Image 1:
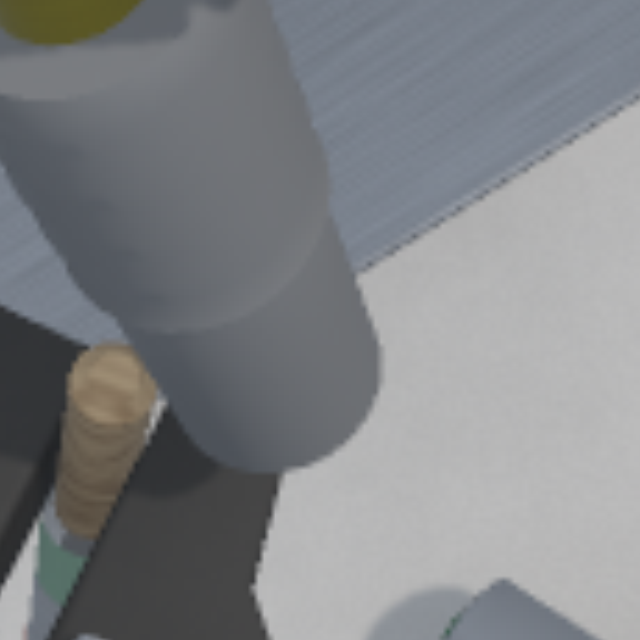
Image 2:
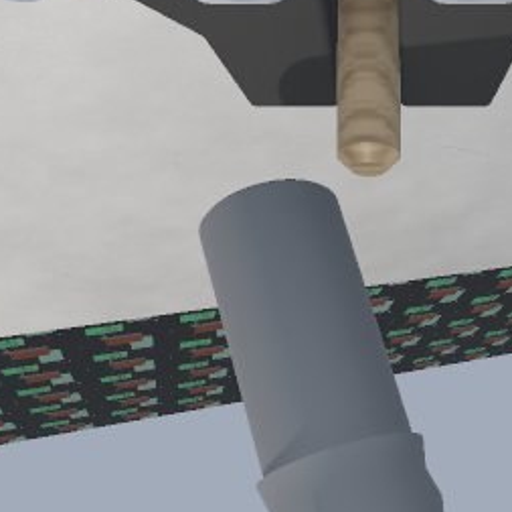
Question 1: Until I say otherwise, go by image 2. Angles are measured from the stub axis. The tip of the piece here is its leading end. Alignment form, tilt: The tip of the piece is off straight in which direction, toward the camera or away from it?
The tip is off straight by 9° away from the camera.
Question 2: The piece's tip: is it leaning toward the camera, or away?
away
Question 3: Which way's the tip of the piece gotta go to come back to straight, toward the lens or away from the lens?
Toward
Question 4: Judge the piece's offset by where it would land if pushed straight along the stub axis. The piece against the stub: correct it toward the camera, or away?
toward the camera
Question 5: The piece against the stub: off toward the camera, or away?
away
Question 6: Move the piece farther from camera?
No
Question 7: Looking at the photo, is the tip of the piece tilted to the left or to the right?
To the left.
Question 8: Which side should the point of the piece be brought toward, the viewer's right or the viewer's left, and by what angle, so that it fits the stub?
The viewer's right, 16°
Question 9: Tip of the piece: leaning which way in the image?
Left
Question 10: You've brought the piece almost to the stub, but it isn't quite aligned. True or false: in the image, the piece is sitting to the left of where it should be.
True
